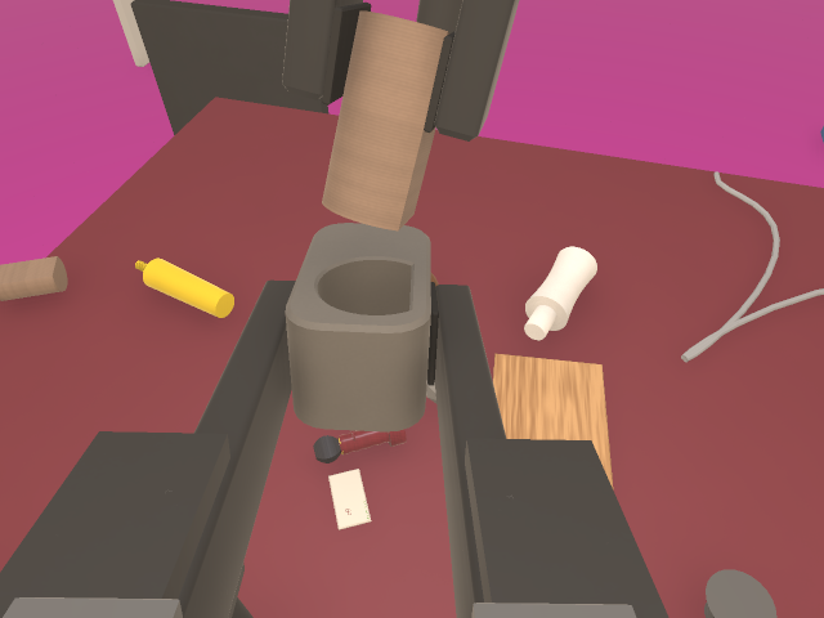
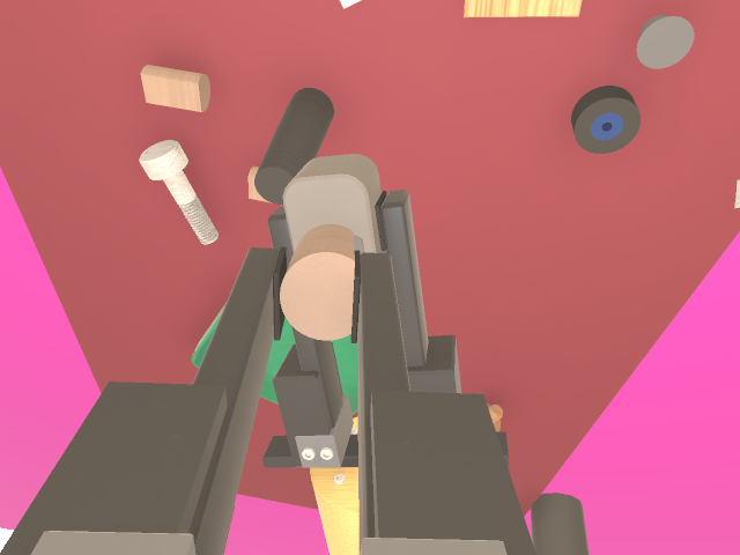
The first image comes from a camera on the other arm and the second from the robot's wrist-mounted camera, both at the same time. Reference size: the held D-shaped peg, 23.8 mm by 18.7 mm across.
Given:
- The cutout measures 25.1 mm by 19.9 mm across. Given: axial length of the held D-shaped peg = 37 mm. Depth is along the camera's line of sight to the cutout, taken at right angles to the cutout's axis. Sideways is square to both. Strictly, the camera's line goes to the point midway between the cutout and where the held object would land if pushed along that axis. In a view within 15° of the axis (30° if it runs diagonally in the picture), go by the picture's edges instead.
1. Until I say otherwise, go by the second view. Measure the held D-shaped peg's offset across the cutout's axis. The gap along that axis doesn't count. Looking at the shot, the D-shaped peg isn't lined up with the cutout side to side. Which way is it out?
Left

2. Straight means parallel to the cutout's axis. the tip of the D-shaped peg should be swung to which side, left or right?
right

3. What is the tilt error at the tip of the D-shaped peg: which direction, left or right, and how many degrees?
Left, 5.1°

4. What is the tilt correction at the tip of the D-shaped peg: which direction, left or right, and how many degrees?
Right, 5.1°

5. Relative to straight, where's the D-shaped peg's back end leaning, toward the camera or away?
It's leaning toward the camera.

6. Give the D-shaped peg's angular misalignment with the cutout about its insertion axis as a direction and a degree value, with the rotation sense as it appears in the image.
clockwise 9.8 deg

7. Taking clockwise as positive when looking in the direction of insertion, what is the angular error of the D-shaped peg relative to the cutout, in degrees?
9.8°

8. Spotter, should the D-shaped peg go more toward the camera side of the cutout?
No
